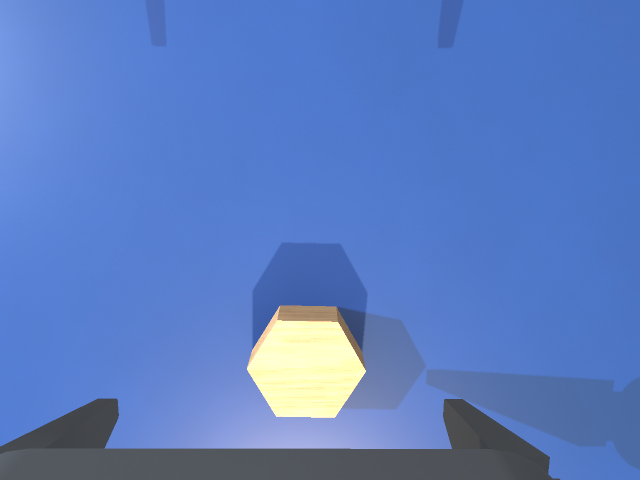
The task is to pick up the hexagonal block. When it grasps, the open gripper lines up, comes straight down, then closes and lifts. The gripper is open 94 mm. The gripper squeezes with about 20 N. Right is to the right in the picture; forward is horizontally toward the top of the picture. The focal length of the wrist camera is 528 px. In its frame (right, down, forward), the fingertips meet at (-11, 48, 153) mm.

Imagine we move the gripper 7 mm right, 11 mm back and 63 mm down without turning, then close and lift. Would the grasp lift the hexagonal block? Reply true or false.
true

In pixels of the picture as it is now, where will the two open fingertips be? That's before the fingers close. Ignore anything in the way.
(194, 350) and (423, 351)

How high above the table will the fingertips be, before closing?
7 mm
